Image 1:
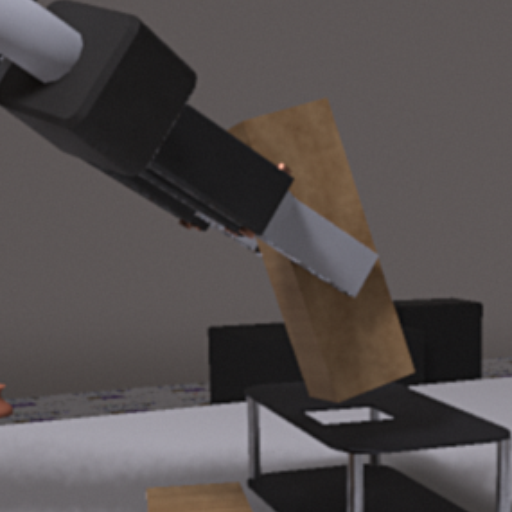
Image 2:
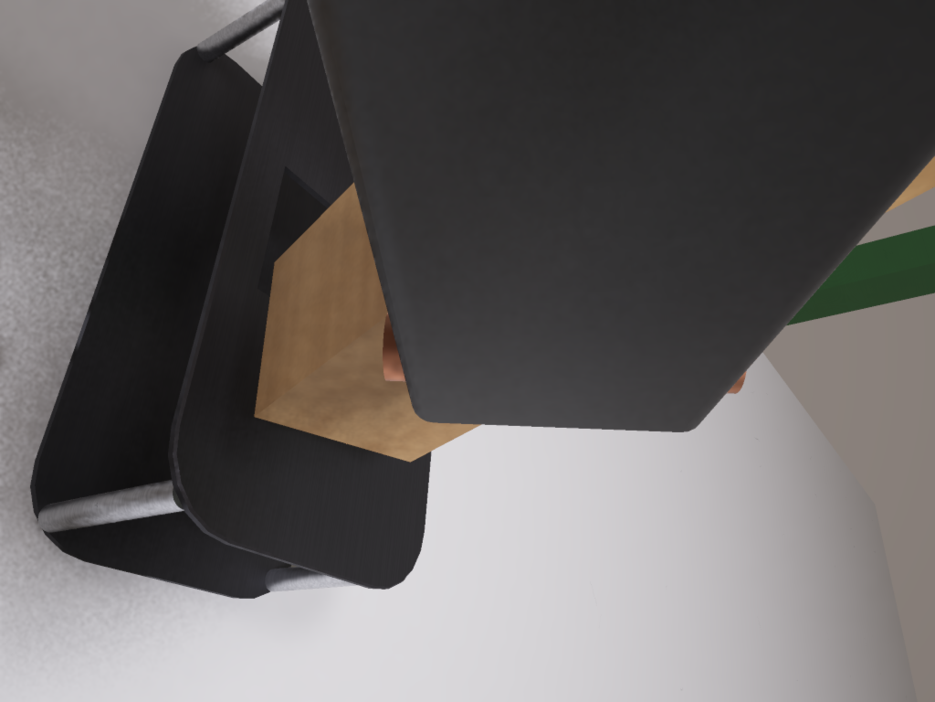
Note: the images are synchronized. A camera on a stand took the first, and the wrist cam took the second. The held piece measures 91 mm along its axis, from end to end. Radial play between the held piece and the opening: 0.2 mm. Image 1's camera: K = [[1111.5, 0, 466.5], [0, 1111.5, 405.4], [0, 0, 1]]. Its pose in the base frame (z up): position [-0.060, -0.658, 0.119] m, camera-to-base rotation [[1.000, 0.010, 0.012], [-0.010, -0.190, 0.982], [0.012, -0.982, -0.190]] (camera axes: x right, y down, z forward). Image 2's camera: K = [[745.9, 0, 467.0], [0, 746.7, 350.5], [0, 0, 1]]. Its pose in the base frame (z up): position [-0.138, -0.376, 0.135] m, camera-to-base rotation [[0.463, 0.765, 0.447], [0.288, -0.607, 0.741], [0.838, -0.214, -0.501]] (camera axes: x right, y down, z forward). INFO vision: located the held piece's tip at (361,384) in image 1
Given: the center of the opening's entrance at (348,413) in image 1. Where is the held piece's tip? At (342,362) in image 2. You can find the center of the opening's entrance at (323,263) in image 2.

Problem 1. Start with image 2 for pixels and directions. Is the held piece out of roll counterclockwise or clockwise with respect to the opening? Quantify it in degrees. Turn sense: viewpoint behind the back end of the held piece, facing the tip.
Counterclockwise, 1.3°
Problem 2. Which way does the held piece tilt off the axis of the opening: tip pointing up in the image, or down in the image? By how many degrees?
Down, 15.0°
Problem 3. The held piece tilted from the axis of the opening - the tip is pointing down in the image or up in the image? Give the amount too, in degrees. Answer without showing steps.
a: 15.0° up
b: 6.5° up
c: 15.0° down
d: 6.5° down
c
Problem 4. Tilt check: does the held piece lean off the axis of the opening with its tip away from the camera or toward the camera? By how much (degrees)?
Away, 9.5°
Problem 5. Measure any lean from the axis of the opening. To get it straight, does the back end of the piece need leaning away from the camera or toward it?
Away from the camera
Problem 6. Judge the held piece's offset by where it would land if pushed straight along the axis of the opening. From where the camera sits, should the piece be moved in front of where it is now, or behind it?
behind
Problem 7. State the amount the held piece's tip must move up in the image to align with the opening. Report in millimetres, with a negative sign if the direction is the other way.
18.1
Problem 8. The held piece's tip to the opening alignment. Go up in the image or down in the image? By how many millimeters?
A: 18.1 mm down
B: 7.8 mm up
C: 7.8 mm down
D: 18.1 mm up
D
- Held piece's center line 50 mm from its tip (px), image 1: (313,240)
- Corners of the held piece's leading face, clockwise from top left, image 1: (309,396), (382,368), (414,372), (338,402)
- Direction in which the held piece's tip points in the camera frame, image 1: [0.29, 0.93, 0.22]
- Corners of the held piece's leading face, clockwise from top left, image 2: (274,262), (412,320), (410,462), (254,416)
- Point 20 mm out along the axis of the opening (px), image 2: (403,234)
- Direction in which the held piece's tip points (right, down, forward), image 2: [-0.65, 0.41, 0.64]
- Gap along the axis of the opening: 15.7 mm
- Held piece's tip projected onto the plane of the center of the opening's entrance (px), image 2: (275,381)
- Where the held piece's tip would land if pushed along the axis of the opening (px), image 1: (361,430)
